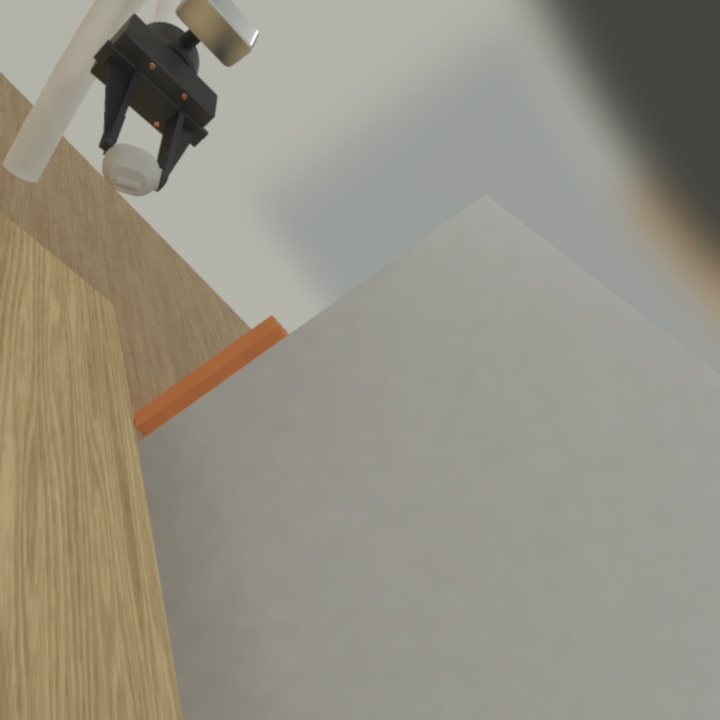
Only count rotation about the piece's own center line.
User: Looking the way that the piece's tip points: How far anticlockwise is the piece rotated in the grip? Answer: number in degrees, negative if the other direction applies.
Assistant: -25.2
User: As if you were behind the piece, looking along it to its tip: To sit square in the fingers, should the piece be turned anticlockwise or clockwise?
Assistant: Anticlockwise
